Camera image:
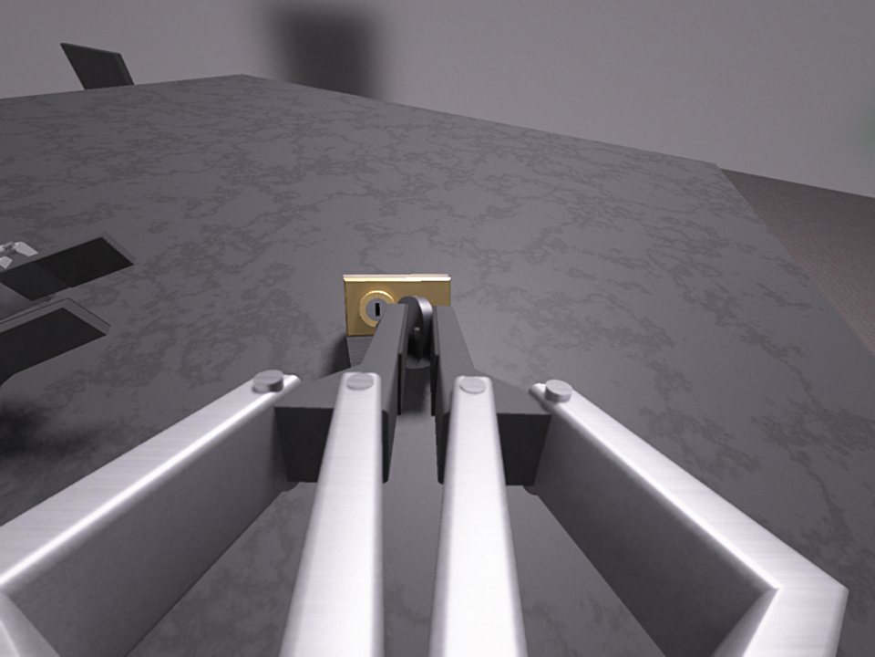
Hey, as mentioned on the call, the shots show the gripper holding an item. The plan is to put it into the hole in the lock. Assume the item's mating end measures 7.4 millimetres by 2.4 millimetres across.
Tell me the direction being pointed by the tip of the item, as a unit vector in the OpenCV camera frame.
[-0.51, -0.05, 0.86]
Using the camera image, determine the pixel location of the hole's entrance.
[377, 309]
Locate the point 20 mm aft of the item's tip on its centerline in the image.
[398, 330]
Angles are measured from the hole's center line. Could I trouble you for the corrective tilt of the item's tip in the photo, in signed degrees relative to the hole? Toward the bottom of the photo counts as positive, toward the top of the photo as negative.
-5°
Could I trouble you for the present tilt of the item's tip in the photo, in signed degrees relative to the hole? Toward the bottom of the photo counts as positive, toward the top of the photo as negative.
+5°
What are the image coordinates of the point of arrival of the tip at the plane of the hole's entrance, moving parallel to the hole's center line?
[380, 313]
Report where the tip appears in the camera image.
[378, 327]
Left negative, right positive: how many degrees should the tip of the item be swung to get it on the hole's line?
21°
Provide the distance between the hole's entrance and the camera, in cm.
19.0 cm
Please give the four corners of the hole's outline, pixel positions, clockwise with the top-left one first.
[374, 303], [379, 302], [380, 316], [375, 316]
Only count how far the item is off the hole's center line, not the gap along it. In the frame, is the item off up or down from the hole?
down
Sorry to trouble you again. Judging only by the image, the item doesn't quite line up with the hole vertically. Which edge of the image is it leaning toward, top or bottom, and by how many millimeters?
Bottom, 2.1 mm
